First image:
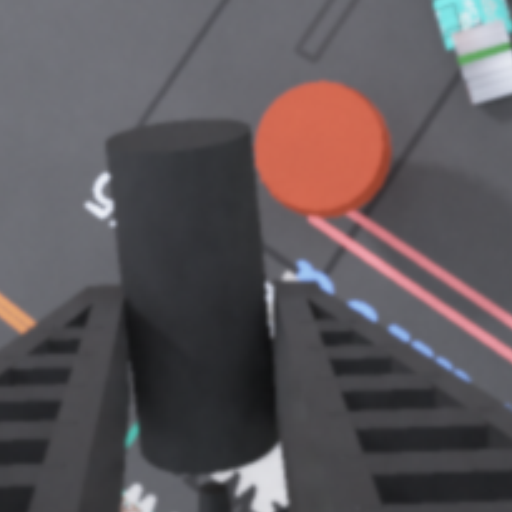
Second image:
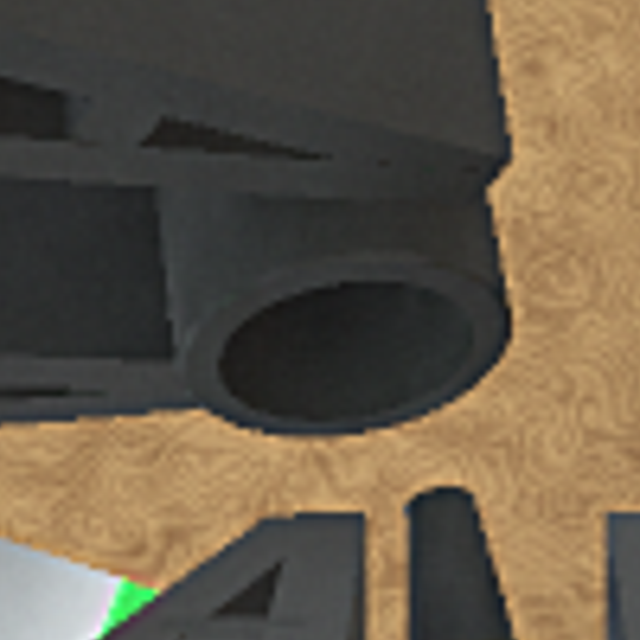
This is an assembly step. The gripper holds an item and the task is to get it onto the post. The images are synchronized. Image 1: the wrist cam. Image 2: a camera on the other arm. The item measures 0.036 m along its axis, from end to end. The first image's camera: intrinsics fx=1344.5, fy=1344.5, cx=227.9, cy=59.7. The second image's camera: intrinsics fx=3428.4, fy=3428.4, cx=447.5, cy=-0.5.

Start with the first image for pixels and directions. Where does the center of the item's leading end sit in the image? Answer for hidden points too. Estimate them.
(210, 443)
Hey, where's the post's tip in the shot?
(213, 487)
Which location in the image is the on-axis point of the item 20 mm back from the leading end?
(192, 275)
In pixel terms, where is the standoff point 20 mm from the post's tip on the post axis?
(203, 325)
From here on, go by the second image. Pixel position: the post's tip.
(440, 503)
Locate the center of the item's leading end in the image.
(346, 353)
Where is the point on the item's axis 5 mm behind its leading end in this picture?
(333, 265)
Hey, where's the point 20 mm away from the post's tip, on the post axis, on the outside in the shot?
(386, 147)
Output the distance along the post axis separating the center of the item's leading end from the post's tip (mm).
7.4
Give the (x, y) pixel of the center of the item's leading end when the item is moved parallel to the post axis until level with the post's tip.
(365, 492)
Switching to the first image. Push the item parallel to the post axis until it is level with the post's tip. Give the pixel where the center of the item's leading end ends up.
(214, 504)
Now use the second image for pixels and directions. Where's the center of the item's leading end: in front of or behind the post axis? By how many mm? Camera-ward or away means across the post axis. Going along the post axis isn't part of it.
2.2 mm in front
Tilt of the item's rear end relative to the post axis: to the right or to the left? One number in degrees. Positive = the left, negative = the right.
+1
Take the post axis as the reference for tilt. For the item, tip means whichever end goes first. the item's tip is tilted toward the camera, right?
yes
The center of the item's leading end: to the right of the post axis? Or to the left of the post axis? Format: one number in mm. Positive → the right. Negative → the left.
-3.3
